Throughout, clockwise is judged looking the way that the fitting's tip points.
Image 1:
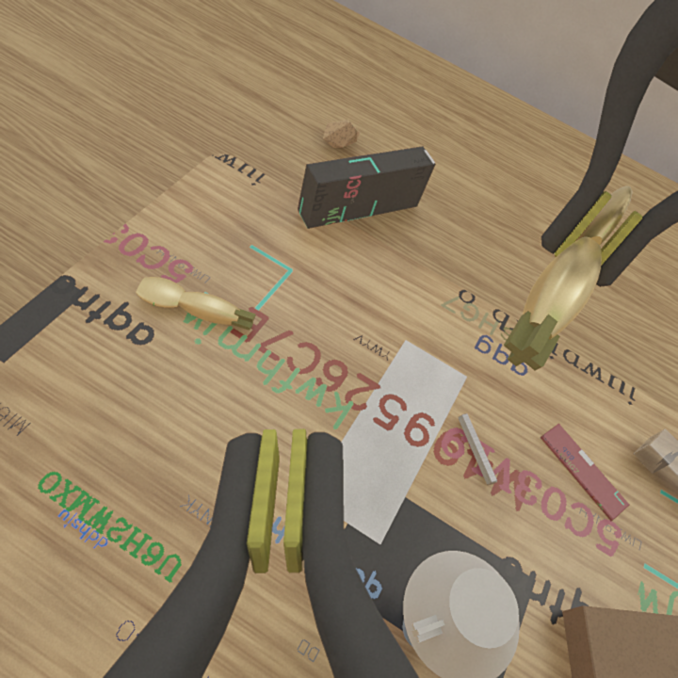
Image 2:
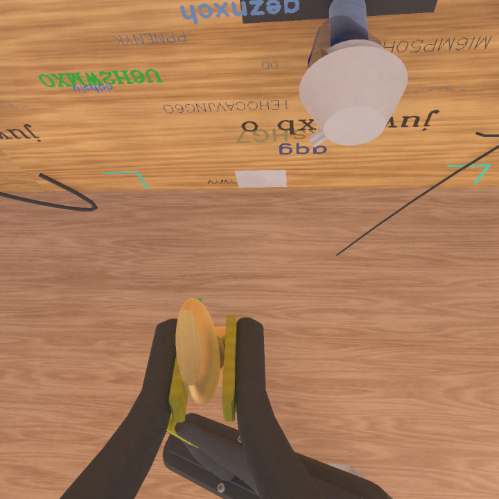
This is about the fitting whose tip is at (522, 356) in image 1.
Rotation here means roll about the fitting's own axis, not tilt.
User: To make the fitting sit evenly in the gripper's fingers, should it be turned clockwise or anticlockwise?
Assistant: clockwise
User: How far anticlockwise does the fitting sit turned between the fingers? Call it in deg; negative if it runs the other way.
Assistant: 7
